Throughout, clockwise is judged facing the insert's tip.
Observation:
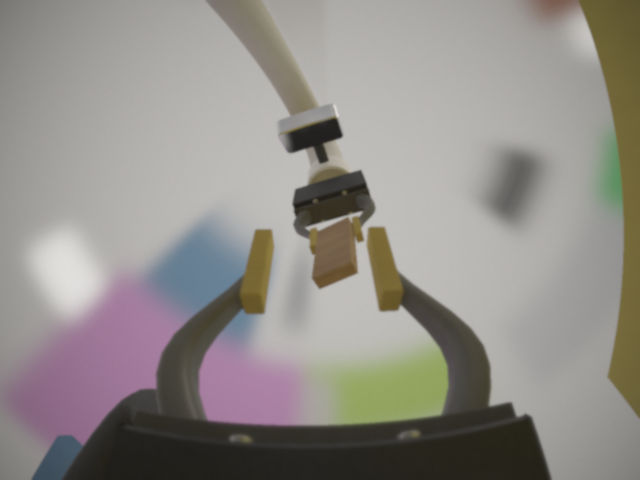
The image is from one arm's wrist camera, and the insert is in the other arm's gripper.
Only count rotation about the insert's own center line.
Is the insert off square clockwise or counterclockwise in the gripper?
Counterclockwise

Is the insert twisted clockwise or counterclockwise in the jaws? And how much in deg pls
Counterclockwise, 12°
